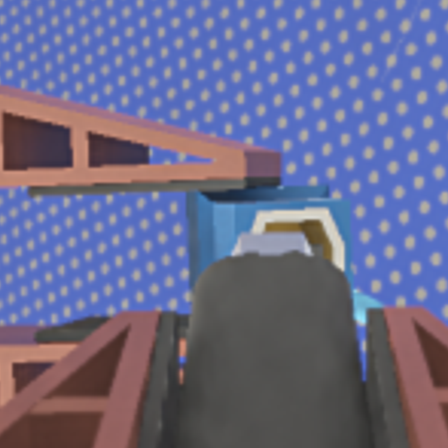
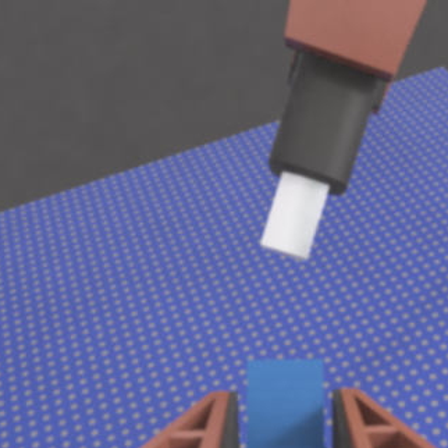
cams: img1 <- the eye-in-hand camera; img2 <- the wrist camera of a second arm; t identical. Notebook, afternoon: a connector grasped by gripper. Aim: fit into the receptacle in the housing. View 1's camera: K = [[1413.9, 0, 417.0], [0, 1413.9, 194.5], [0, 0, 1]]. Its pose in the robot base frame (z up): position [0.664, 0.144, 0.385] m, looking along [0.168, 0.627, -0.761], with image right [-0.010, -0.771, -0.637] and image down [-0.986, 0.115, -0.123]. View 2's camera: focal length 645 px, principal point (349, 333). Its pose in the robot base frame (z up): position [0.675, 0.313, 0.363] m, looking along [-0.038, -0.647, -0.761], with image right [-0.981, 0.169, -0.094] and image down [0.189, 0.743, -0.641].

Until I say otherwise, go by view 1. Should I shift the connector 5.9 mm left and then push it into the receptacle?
Not yet. That move goes the wrong way. Tilt the connector's rear end 11° right and 18° up in the image, pivoting on its leading end. Shift the connector 5.9 mm right. Then push it straight in.
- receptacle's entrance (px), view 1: (295, 257)
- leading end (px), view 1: (272, 269)
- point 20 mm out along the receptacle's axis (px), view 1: (343, 267)
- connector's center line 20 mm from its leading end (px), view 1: (273, 363)
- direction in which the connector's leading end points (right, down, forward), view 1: [-0.10, -0.32, 0.94]
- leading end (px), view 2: (283, 254)
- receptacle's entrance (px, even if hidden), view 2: (285, 363)
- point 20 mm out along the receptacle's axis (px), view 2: (283, 244)
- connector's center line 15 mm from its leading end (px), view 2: (312, 162)
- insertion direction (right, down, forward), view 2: [0.03, 0.99, -0.14]
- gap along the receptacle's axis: 16.7 mm
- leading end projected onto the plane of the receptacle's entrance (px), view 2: (285, 359)
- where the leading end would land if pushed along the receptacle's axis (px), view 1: (238, 260)
